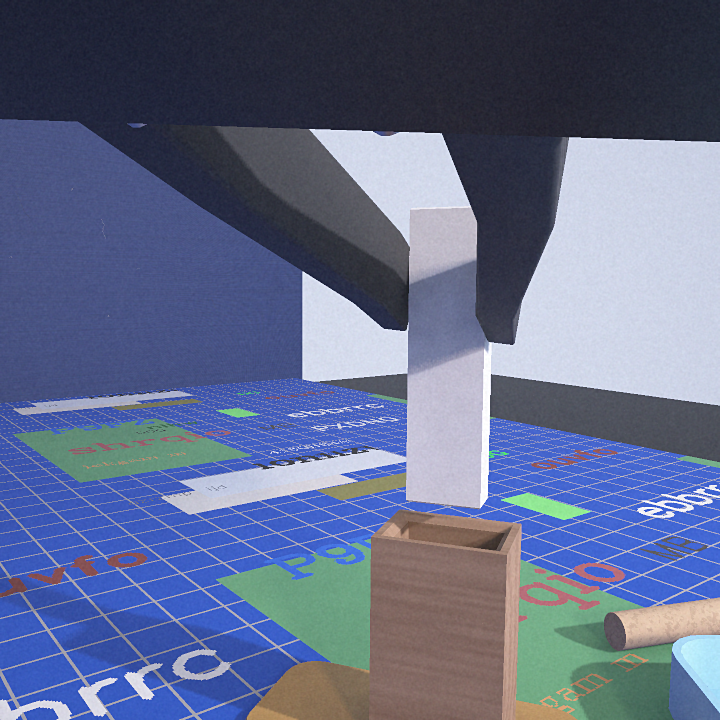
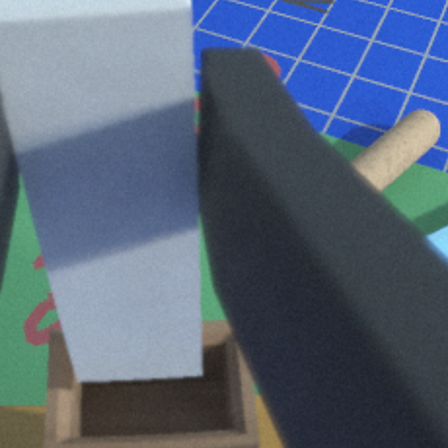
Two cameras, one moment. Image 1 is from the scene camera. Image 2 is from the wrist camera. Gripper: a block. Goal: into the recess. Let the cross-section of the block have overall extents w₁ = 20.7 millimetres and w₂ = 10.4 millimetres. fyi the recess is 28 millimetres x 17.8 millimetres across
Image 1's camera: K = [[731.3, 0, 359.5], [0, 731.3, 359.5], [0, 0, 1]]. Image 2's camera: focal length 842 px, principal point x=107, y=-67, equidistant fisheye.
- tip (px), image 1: x=447, y=500
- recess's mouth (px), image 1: x=448, y=530
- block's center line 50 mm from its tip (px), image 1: x=450, y=320
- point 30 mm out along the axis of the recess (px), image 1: x=450, y=422
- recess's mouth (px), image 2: x=149, y=386
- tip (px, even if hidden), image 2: x=139, y=354
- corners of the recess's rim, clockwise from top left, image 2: x=70, y=346, x=225, y=338, x=233, y=425, x=68, y=433
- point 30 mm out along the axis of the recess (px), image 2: x=138, y=301
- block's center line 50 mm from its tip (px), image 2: x=112, y=170
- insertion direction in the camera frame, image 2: [0.09, 0.83, 0.55]
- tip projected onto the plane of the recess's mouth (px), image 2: x=141, y=372
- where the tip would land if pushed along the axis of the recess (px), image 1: x=446, y=526
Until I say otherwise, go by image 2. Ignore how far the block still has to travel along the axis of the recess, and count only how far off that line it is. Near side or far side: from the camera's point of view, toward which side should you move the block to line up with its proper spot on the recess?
Near side
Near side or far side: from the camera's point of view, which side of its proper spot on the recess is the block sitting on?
Far side
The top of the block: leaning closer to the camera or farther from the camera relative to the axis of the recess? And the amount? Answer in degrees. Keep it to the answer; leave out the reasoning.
farther, 0.2°
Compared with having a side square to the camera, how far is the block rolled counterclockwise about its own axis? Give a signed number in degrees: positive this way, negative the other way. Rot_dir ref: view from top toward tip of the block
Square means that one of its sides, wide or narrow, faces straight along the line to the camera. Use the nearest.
-5.8
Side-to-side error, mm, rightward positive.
-1 mm
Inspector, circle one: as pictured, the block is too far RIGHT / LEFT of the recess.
Left
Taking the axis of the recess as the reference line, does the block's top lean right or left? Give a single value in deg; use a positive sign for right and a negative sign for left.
-0.1
